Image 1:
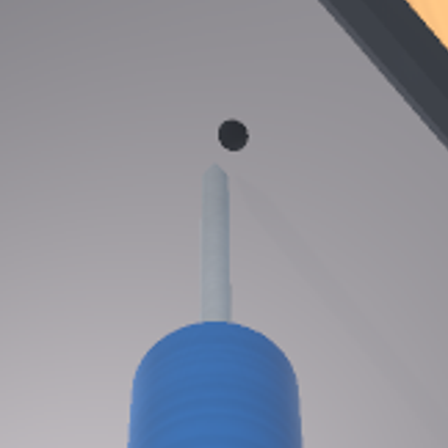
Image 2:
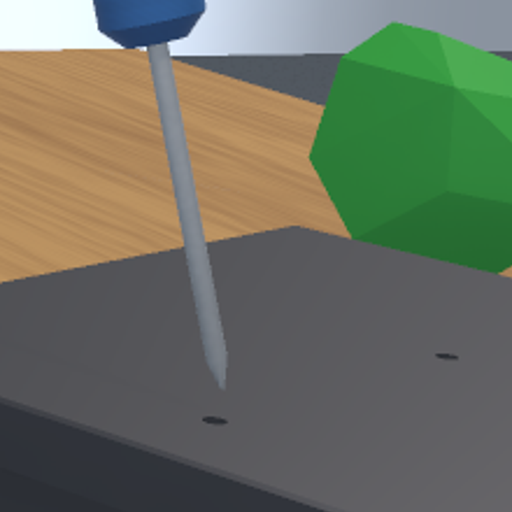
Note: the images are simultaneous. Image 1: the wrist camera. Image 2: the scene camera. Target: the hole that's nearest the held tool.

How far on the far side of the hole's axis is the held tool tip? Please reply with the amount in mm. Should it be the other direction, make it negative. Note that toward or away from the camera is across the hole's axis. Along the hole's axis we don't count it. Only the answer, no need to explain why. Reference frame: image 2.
1.6
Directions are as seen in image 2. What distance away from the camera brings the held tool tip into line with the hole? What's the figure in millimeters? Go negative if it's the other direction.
-1.6
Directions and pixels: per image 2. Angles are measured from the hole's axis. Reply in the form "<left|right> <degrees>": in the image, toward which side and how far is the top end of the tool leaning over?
left 16
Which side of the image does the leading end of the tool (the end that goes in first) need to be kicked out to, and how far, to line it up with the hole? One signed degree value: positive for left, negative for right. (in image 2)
16°
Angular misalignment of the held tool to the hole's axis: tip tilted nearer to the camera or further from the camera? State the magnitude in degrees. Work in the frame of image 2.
3° nearer
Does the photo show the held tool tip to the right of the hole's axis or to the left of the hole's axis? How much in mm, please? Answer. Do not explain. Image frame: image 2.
0.4 mm right
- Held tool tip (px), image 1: (215, 164)
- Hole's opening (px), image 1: (233, 135)
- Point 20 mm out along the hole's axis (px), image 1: (149, 221)
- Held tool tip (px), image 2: (222, 389)
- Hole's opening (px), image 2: (214, 420)
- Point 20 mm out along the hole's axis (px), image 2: (238, 203)
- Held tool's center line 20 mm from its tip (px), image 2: (181, 173)
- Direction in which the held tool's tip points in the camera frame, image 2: [0.21, 0.96, 0.17]
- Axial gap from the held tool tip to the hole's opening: 2.5 mm
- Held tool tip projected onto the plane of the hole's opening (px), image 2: (219, 416)
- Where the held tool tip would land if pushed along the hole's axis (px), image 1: (224, 155)
